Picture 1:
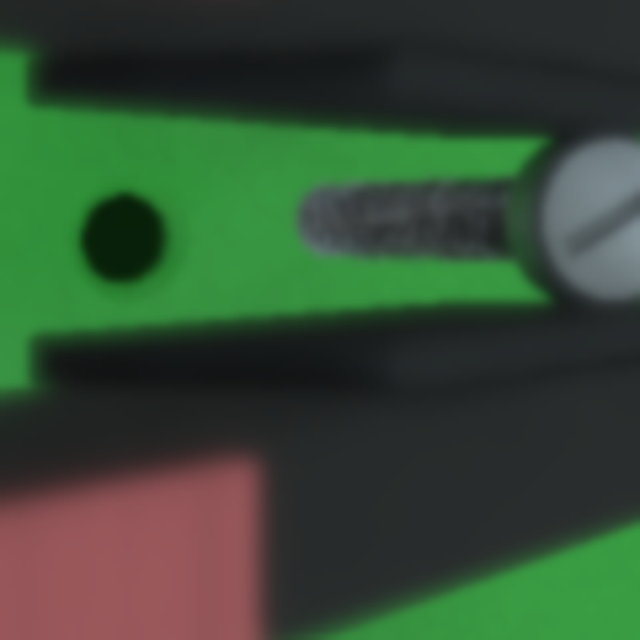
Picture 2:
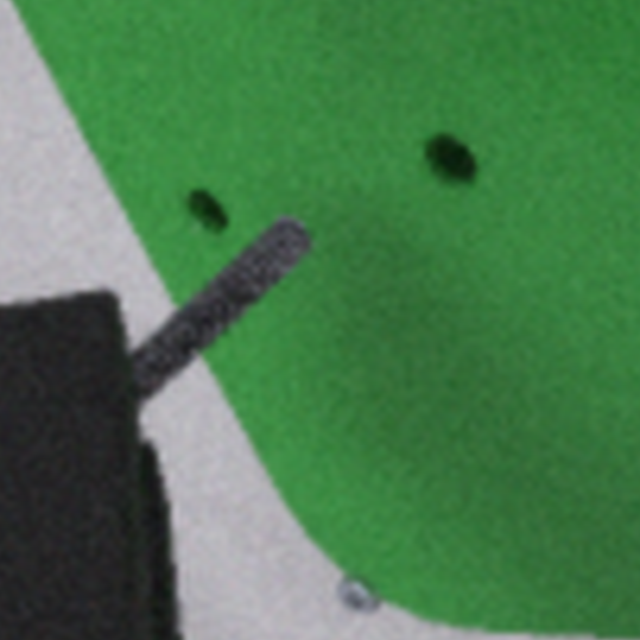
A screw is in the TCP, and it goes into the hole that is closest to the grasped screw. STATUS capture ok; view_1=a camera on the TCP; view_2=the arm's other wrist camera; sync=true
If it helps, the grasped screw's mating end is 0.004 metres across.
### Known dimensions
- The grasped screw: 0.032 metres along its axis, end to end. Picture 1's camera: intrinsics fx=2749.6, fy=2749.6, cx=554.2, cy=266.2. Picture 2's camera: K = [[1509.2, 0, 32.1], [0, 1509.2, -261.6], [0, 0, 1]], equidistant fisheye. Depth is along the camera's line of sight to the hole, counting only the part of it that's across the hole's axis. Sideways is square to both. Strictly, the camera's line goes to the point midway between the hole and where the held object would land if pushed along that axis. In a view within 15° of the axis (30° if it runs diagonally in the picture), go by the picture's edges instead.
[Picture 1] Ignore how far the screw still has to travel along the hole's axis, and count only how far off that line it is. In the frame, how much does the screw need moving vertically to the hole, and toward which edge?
3.8 mm, toward the bottom edge
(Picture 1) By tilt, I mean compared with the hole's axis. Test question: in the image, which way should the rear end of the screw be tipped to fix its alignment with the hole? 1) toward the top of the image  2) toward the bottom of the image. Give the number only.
2
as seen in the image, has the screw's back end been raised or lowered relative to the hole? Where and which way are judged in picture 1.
it's been raised.
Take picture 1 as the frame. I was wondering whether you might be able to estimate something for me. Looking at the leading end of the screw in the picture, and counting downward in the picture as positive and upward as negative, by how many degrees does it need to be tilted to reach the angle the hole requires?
-5°
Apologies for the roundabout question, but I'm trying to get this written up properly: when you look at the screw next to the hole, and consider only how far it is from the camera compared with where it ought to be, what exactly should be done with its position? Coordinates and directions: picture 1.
Move it closer to the camera
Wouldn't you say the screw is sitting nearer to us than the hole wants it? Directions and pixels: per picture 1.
No
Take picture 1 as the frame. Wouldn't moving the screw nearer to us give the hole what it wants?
Yes
